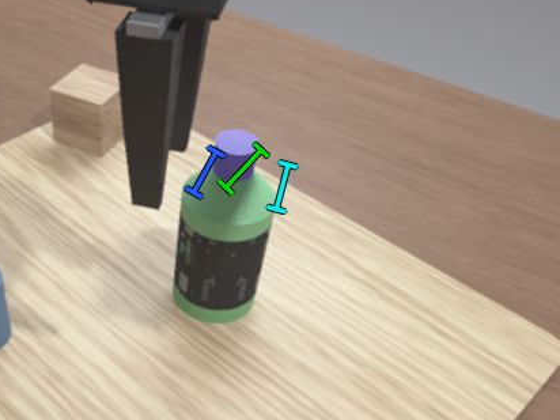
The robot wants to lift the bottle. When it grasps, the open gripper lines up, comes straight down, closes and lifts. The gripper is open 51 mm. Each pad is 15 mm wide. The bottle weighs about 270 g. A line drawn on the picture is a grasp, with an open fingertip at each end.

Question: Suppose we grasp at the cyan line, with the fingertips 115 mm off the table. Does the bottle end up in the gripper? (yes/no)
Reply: no
